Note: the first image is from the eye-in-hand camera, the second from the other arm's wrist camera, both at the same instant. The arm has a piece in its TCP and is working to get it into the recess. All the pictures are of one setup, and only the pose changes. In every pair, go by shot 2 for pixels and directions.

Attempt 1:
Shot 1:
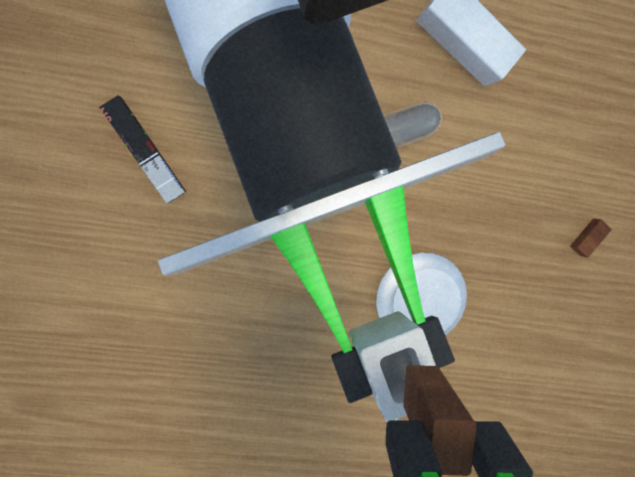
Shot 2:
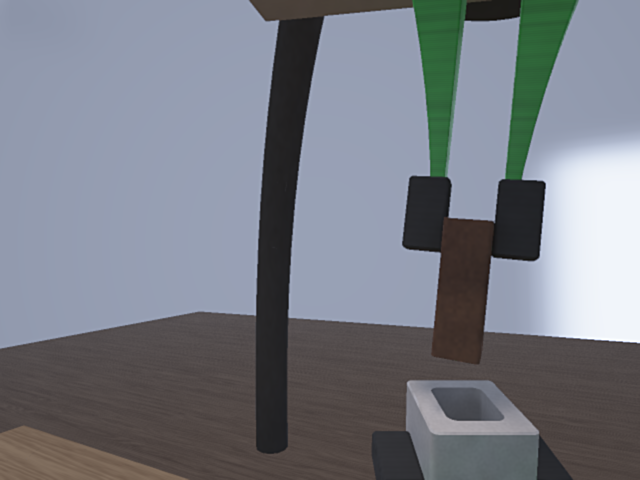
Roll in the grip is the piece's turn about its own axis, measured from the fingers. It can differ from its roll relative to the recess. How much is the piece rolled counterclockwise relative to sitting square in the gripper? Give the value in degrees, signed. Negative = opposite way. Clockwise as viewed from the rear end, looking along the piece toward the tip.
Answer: -2
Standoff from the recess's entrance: 11.5 mm

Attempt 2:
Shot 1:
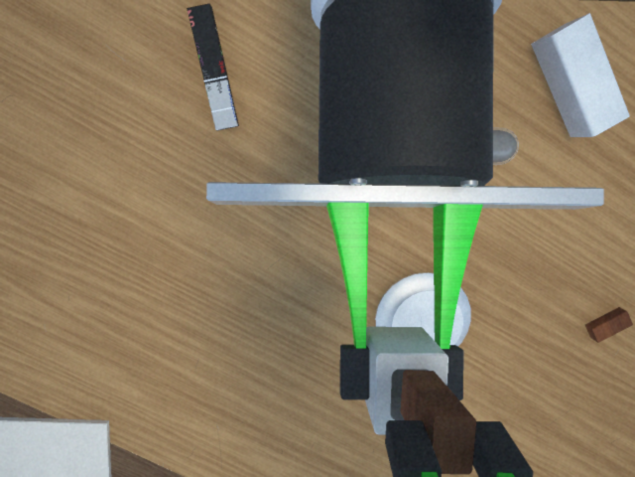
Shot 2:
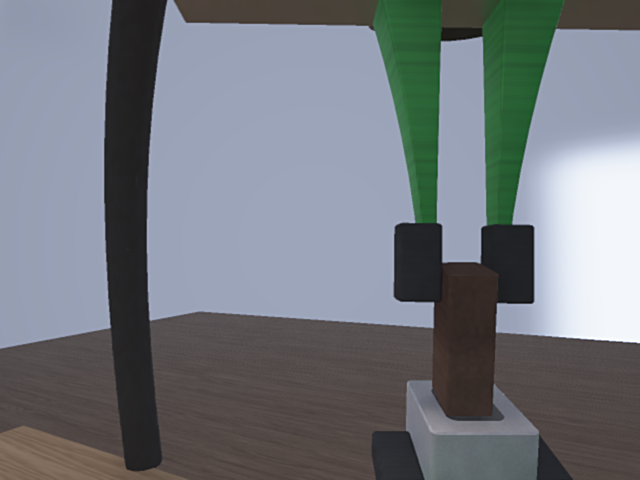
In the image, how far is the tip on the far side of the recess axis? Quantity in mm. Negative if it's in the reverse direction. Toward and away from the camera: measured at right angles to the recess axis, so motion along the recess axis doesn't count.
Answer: -1.8
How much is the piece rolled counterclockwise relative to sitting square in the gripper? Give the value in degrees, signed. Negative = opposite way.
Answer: -2
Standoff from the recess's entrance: 1.4 mm
